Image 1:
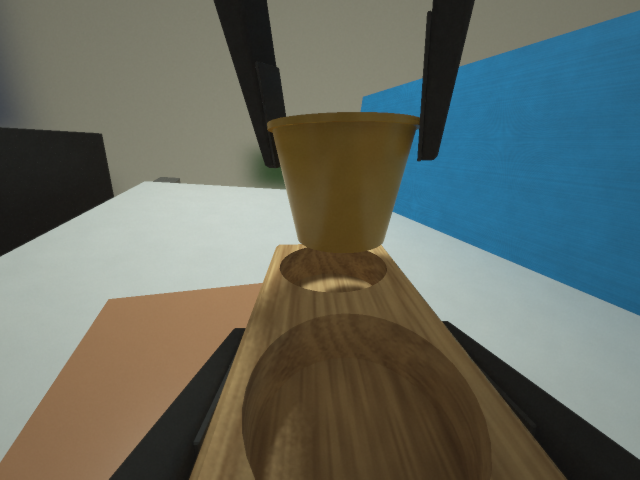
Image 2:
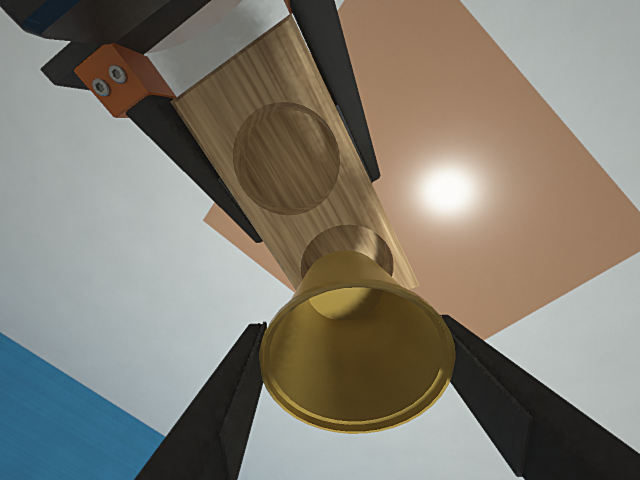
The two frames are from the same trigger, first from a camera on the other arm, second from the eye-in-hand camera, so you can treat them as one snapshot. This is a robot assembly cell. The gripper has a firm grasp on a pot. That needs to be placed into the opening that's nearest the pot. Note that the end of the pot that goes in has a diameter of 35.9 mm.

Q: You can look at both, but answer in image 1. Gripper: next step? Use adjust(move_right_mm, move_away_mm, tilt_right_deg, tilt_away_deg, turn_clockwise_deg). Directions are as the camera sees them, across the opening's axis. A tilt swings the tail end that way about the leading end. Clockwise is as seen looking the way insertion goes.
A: adjust(-3.0, -2.3, 0, 0, 0)
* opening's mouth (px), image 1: (332, 263)
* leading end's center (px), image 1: (340, 236)
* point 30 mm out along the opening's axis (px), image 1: (333, 193)
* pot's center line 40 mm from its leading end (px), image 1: (342, 132)
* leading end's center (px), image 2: (344, 287)
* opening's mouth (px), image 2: (346, 269)
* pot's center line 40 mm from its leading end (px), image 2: (354, 361)
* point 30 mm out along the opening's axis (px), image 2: (353, 306)
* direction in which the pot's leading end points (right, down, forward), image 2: [0.02, -0.33, 0.94]
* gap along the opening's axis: 0.0117 m
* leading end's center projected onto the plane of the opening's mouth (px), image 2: (342, 275)
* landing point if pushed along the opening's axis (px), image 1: (339, 261)
